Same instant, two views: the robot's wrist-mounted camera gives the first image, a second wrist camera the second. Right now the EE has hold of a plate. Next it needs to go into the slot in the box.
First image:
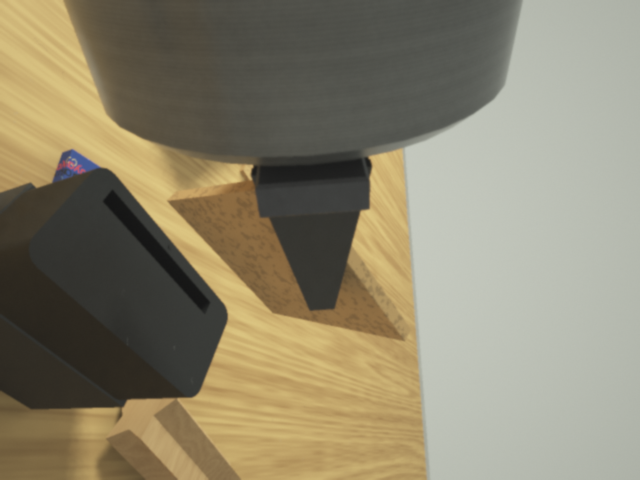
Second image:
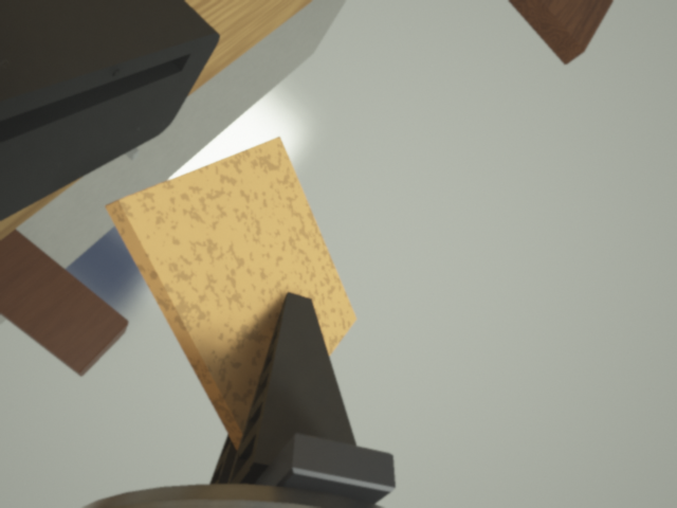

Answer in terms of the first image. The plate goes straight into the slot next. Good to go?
No. Swing the plate's tail end 7.4° toward the top of the picture and 23.8° away from the viewer, pivoting on its leading end. Move the plate 5 mm toward the top of the picture and 4 mm toward the viewer. Then push it straight in.

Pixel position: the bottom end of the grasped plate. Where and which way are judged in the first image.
(228, 257)

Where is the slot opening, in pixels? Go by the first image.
(163, 258)

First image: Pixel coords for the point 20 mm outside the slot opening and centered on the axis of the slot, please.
(203, 250)

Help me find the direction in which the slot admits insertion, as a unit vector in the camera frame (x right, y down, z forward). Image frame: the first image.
[-0.90, 0.17, 0.40]

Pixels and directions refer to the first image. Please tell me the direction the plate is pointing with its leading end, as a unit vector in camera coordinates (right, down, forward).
[-0.69, -0.01, 0.72]

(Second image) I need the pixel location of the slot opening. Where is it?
(107, 92)

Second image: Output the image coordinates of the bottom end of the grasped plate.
(210, 163)

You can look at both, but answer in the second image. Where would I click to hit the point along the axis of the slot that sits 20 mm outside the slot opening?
(172, 150)

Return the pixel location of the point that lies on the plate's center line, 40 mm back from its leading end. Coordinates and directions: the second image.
(272, 297)

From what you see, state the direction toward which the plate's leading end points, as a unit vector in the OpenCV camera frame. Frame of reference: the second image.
[-0.37, -0.89, -0.26]

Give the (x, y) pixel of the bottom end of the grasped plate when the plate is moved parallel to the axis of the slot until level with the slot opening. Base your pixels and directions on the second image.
(124, 85)

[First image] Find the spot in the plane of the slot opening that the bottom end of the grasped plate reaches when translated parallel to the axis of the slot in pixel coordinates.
(172, 267)

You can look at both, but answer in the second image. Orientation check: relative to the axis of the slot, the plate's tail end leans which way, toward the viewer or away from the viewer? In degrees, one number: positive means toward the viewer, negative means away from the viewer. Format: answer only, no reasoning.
-8.7

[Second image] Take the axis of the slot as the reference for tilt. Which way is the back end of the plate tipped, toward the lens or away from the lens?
Away from the lens
